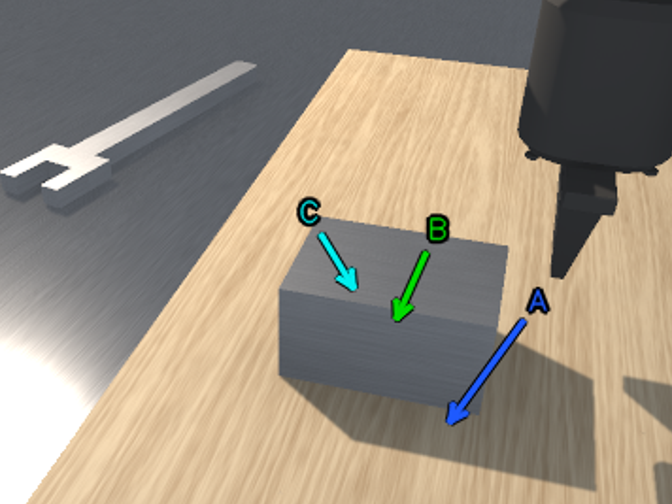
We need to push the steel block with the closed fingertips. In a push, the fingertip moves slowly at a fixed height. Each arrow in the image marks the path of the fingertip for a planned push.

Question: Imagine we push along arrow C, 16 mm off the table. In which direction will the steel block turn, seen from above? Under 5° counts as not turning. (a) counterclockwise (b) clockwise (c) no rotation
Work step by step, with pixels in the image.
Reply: The push goes from (321, 235) to (353, 287).
In the image, it goes mostly down.
The center of mass is at (394, 310). Projected to the push's height, it's at (393, 320).
The push's line passes left of the center of mass.
Pushing down, left of the center of mass, turns it counterclockwise.
Answer: a
